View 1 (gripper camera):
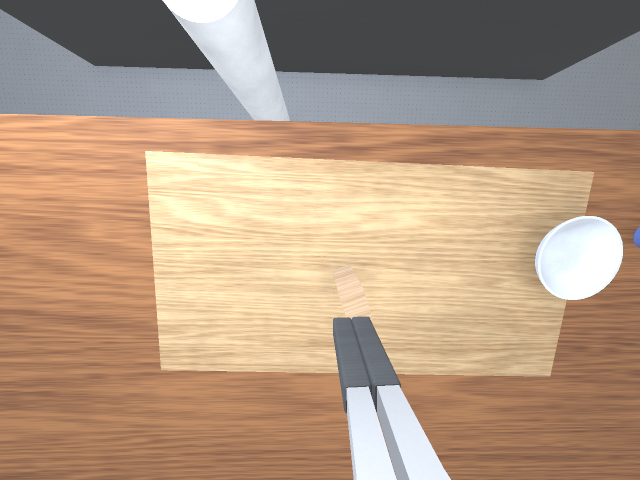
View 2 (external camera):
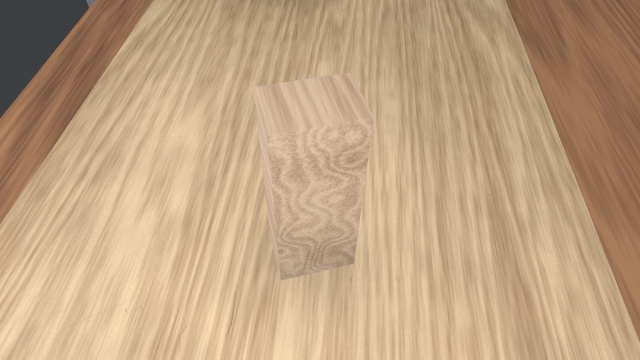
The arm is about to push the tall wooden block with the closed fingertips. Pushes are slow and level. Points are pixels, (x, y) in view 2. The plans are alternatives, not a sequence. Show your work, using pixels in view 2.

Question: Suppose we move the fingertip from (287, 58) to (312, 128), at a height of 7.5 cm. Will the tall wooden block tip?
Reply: Center of mass: (311, 189)
The push is 7.5 cm up, and the edge of the base is 1.2 cm past the center of mass.
Tipping takes table friction over about 0.2, and most tables have more.
Answer: Yes

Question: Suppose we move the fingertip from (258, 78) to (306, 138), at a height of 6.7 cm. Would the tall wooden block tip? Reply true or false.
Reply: Center of mass: (311, 189)
The push is 6.7 cm up, and the edge of the base is 1.3 cm past the center of mass.
Tipping takes table friction over about 0.2, and most tables have more.
Answer: true
